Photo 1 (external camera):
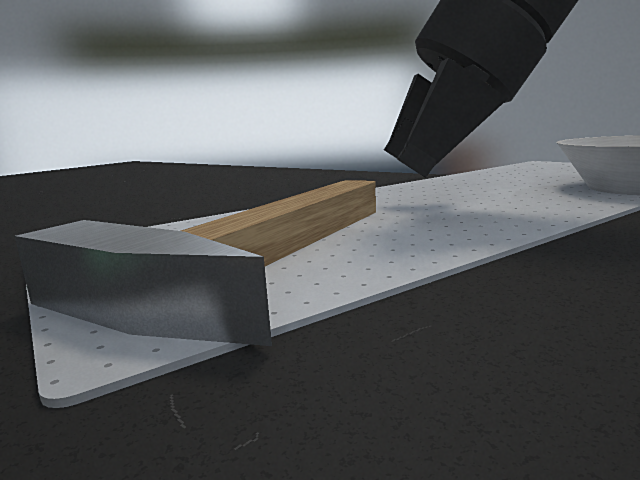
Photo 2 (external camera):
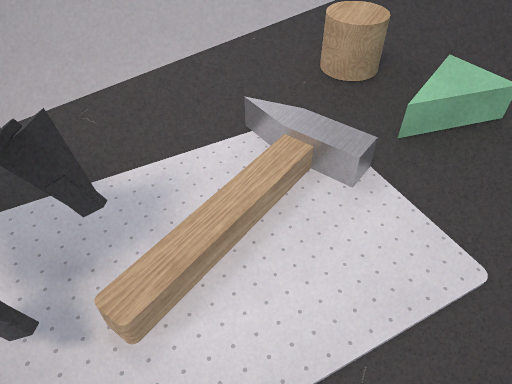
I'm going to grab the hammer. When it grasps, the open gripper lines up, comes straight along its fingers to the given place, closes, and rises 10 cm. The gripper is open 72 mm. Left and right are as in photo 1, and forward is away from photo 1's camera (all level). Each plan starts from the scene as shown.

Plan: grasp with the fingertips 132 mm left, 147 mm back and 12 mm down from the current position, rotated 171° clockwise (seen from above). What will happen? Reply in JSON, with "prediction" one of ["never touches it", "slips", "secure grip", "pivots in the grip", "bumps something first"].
{"prediction": "slips"}

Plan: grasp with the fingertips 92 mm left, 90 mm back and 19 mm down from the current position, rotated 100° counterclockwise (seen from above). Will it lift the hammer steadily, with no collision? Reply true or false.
false

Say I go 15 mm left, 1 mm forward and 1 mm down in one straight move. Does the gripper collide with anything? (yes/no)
no
